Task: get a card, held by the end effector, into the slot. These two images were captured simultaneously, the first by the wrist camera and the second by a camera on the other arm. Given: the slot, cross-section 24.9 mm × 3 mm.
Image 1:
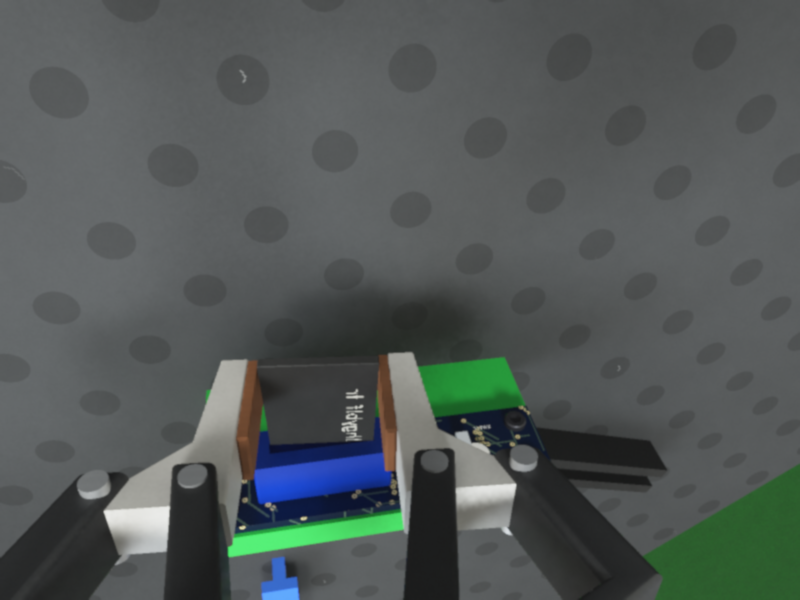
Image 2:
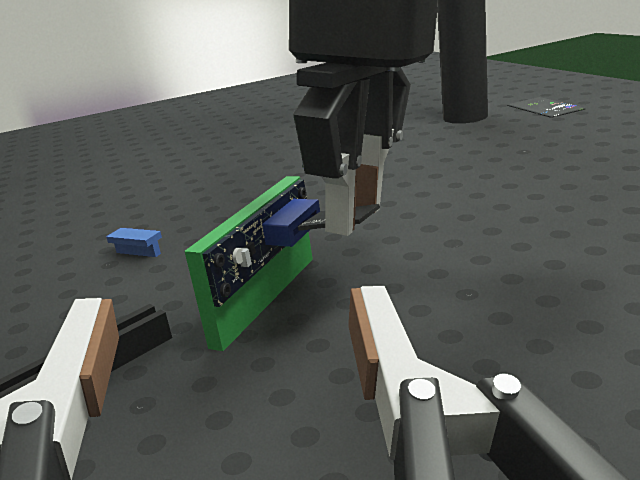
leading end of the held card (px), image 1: (322, 438)
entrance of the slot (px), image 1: (322, 441)
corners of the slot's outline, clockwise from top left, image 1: (268, 443), (372, 430), (374, 440), (269, 454)
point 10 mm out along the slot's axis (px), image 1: (320, 414)
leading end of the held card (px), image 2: (309, 220)
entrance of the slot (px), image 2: (305, 222)
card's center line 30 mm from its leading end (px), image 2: (366, 213)
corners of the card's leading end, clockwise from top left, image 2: (297, 226), (320, 211), (321, 215), (298, 230)
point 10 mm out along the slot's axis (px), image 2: (324, 223)
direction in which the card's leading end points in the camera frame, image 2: [-0.86, 0.09, 0.50]
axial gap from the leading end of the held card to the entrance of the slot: 2.6 mm
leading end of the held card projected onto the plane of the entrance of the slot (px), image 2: (305, 220)
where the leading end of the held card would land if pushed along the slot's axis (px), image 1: (322, 445)

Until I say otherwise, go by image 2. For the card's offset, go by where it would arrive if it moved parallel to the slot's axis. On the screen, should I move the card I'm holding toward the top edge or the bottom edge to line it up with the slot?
bottom

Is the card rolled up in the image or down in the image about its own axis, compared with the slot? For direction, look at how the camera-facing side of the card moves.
up

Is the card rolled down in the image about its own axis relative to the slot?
no

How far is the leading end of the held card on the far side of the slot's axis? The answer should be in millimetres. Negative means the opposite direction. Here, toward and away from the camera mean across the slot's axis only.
-0.5

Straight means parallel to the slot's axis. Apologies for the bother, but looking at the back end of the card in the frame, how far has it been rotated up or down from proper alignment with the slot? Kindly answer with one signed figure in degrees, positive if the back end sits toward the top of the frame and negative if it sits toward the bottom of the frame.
+9°

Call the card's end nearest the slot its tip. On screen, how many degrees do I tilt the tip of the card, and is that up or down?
9°, up

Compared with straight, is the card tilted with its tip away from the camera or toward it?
It's tilted with its tip away from the camera.

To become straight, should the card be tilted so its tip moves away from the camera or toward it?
It should be tilted so its tip moves toward the camera.

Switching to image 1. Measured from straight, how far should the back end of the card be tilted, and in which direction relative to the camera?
10°, away from the camera

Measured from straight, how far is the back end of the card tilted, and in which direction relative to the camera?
10°, toward the camera
